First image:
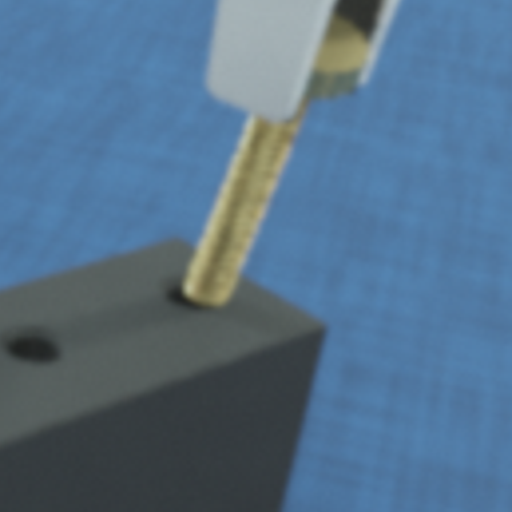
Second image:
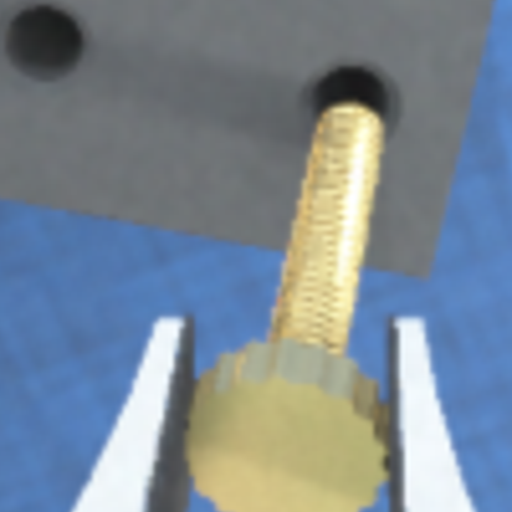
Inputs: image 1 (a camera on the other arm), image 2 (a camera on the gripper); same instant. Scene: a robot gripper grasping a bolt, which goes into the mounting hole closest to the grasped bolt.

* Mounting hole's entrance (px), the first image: x=192, y=291
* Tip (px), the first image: x=205, y=292
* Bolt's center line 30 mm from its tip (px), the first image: x=259, y=160
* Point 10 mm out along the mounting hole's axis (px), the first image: x=202, y=242
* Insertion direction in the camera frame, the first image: [-0.08, 0.84, 0.53]
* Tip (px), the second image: x=350, y=131
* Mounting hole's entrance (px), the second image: x=350, y=107
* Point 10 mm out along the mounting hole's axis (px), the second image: x=349, y=136
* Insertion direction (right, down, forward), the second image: [0.00, -0.27, 0.96]
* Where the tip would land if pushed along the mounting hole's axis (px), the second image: x=350, y=128
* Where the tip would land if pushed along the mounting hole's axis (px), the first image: x=204, y=297
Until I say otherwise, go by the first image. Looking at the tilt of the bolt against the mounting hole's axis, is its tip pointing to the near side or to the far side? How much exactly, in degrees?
Far side, 11.9°
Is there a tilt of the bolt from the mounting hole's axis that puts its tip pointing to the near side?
No
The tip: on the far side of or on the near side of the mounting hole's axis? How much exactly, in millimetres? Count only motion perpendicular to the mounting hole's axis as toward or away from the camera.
Near side, 1.2 mm
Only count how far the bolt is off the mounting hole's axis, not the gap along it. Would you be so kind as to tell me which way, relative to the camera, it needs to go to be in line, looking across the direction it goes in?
Away from the camera
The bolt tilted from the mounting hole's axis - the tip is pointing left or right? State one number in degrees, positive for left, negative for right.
+8.4
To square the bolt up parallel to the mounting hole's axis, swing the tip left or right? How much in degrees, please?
Right, 8.4°
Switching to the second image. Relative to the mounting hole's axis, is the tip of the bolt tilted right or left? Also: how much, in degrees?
Right, 6.1°
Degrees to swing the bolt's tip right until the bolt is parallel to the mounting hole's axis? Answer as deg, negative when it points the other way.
-6.1
